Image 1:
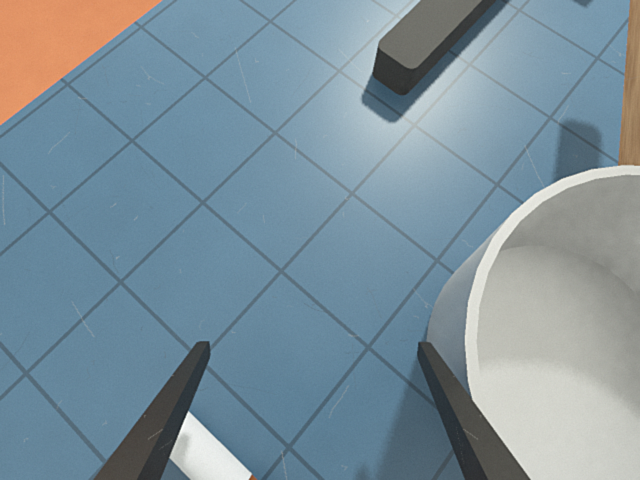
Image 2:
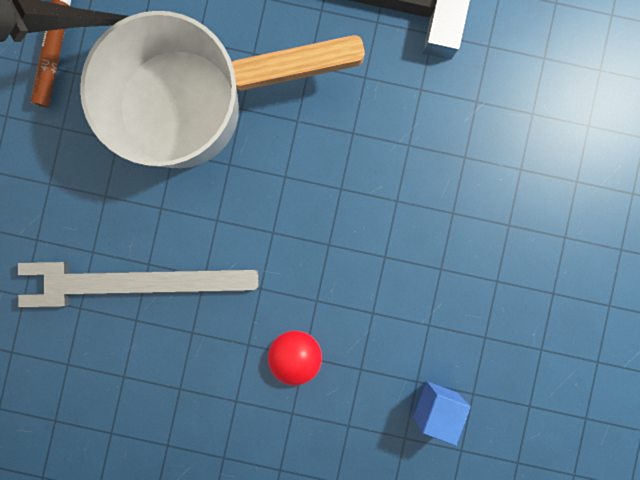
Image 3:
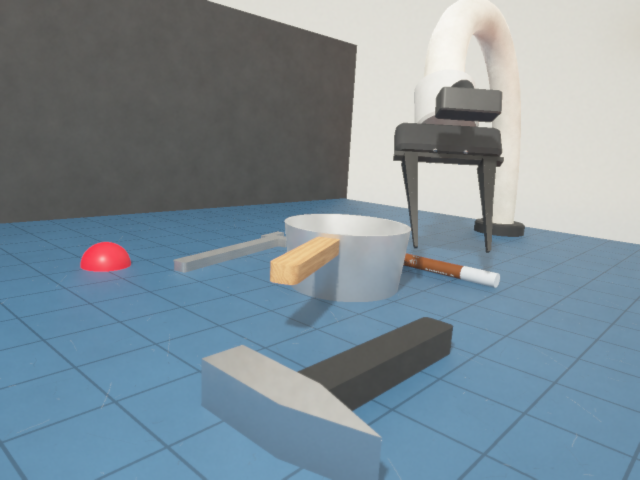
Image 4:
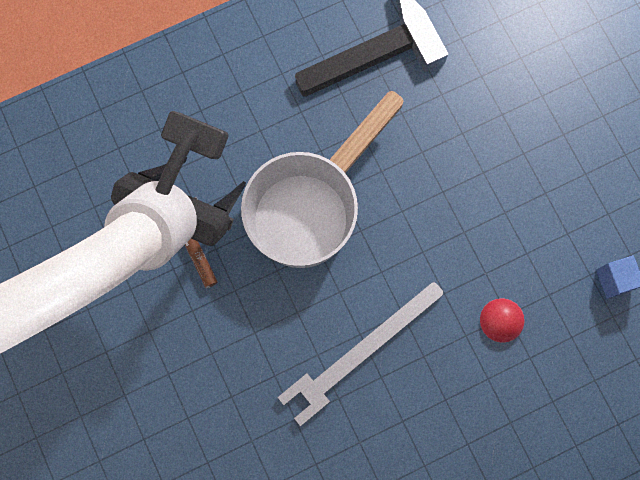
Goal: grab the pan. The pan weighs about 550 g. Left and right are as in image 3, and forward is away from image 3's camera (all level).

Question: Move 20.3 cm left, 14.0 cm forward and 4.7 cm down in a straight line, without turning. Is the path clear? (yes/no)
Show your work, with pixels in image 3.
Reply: Path of the gripper's tip: (452, 249) to (269, 252)
Height above the table: 4.7 cm to 0.0 cm
After 0.6 cm, a finger hits the pan at (407, 226).
Answer: no
